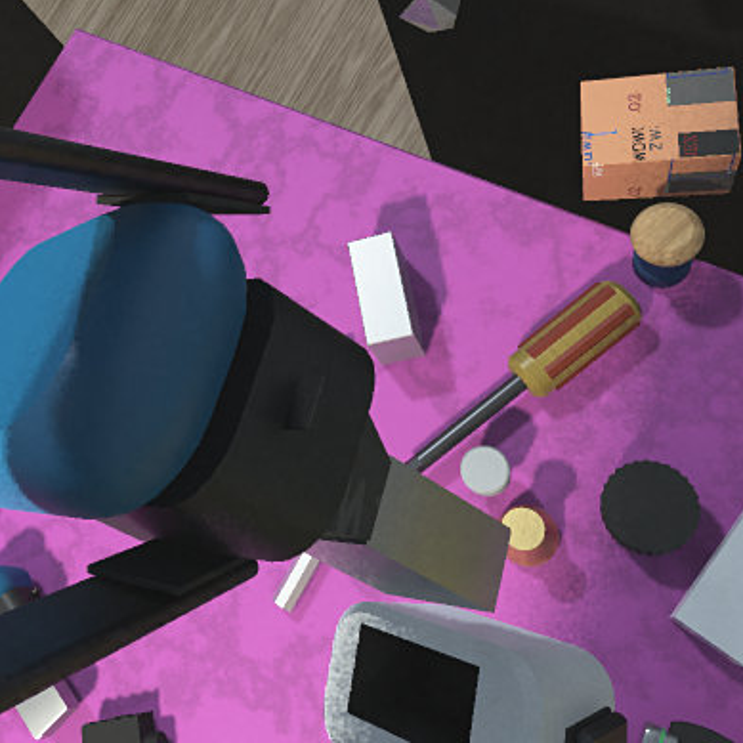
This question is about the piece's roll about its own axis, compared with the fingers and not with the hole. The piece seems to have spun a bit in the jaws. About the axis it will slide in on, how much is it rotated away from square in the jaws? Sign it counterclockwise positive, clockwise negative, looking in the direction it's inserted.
11°
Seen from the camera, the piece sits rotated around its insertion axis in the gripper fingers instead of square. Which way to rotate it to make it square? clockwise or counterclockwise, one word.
clockwise
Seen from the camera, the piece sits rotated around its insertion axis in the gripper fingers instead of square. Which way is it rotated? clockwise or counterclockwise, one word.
counterclockwise
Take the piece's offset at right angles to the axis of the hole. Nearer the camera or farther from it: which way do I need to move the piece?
Farther from it.
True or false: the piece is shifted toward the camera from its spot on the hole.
True
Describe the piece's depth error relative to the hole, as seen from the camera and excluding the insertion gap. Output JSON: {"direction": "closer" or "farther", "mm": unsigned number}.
{"direction": "closer", "mm": 16}
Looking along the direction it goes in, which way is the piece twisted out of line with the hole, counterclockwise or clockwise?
It's twisted 6° counterclockwise out of line.
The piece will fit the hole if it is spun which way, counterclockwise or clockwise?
clockwise
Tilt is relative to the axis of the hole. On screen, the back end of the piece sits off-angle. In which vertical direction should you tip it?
Down
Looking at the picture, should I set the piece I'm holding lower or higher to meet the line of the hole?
lower
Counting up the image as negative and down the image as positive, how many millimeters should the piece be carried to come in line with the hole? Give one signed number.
+20 mm
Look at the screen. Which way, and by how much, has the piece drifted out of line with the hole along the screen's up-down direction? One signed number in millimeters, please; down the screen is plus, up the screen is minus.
-20 mm
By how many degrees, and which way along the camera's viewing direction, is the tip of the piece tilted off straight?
6° toward the camera
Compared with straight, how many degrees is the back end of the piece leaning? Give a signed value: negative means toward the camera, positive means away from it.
+6°
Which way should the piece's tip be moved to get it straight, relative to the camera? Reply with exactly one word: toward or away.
away
